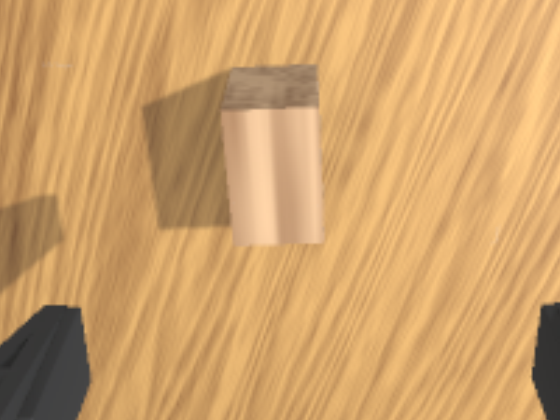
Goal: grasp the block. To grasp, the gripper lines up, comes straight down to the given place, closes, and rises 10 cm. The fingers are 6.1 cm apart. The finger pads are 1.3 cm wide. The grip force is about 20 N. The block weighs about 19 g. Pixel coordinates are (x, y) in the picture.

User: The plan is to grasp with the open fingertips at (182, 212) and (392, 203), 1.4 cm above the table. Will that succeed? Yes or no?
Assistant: Yes
